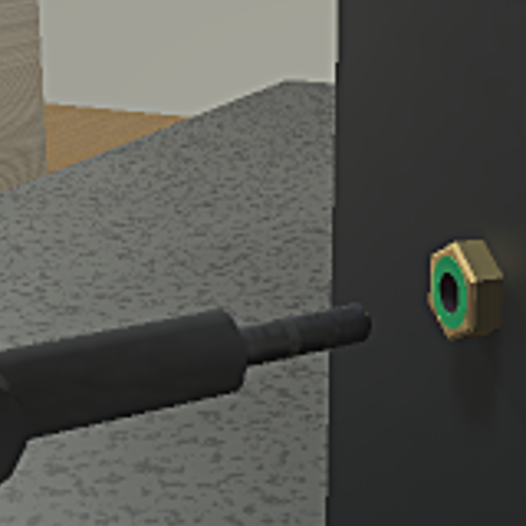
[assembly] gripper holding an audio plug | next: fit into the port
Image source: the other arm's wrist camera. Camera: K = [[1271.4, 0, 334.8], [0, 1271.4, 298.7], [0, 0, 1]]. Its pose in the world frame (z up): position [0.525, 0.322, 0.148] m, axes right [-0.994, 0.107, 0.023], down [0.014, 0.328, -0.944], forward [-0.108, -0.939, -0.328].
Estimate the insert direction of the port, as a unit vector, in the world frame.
[-0.96, -0.29, 0.00]
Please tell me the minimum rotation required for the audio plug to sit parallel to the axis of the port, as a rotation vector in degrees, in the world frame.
[0, 0, -9]
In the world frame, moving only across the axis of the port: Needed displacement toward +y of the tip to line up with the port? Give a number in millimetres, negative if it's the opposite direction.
-2
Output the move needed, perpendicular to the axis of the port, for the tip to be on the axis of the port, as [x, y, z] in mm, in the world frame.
[0.6, -2.1, 1.0]
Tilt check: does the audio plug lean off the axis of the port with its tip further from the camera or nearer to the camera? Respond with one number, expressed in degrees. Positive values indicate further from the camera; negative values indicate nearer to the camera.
9
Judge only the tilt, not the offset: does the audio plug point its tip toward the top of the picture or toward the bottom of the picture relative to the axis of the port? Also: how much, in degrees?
4° up
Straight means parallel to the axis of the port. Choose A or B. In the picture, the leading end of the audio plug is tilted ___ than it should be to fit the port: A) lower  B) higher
B
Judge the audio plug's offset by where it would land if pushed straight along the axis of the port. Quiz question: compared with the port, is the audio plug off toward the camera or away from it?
Toward it
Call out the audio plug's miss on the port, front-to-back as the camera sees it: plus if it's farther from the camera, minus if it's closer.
-2 mm
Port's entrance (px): [449, 292]
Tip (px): [363, 321]
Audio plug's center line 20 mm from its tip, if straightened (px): [146, 349]
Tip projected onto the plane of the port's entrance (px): [459, 309]
